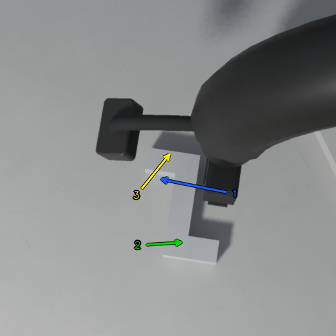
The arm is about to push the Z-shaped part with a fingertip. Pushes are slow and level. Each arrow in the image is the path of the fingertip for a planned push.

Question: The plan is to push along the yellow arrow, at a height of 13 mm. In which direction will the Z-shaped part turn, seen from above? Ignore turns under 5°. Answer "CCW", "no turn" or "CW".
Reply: CW
